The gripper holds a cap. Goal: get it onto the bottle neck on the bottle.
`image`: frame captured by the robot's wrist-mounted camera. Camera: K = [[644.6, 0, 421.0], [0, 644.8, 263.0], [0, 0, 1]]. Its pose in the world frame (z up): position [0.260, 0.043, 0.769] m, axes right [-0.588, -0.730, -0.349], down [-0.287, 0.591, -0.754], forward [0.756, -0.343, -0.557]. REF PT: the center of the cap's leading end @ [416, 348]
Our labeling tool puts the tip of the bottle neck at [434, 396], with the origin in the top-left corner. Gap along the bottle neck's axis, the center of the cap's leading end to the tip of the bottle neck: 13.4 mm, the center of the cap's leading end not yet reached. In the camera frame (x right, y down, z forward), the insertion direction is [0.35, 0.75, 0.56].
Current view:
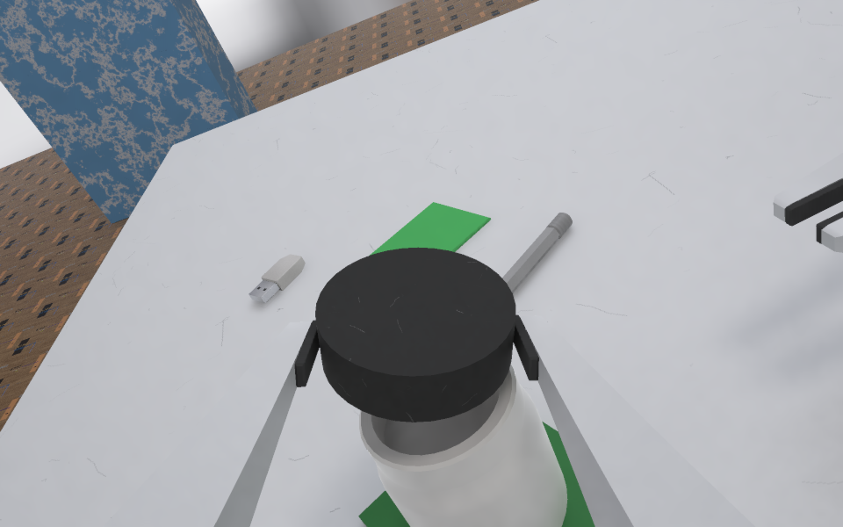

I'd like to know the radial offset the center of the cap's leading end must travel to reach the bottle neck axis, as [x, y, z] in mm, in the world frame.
[-4.2, 3.3, 0.0]

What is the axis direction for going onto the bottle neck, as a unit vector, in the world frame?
[0.00, 0.00, -1.00]

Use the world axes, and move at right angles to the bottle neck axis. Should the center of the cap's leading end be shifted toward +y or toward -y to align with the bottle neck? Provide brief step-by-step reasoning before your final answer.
Move to the right ≈ -1.7 mm, along [-0.33, -0.94, 0.00]
Move away from the viewer ≈ -5.1 mm, along [0.94, -0.33, 0.00]
y: -1.7 × -0.94 + -5.1 × -0.33 = 3.3 mm
Answer: +y

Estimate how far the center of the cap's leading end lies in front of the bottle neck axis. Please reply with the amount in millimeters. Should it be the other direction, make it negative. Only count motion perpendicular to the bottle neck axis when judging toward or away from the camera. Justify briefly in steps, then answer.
Bottom at [416, 348], bottle neck at [434, 396]
Gap along the axis ≈ 13.4 mm
Pushed straight on, it lands at [433, 381]
Its miss has a component of 13.1 px away from the viewer
Scale that way ≈ 2.57 px/mm
Offset = 13.1 / 2.57 = 5.1 mm
Answer: -5.1

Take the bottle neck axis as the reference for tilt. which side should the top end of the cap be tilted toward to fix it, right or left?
left

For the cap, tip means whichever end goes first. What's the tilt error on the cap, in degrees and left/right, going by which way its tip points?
19° left

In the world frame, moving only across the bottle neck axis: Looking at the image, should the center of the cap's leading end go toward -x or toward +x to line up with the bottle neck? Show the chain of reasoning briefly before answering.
Move to the right ≈ -1.7 mm, along [-0.33, -0.94, 0.00]
Move away from the viewer ≈ -5.1 mm, along [0.94, -0.33, 0.00]
x: -1.7 × -0.33 + -5.1 × 0.94 = -4.2 mm
Answer: -x

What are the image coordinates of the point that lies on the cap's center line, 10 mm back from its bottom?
[415, 320]

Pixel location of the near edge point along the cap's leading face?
[449, 418]

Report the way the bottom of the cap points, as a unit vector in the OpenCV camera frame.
[0.01, 0.81, 0.58]

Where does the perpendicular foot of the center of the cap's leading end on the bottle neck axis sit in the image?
[416, 363]
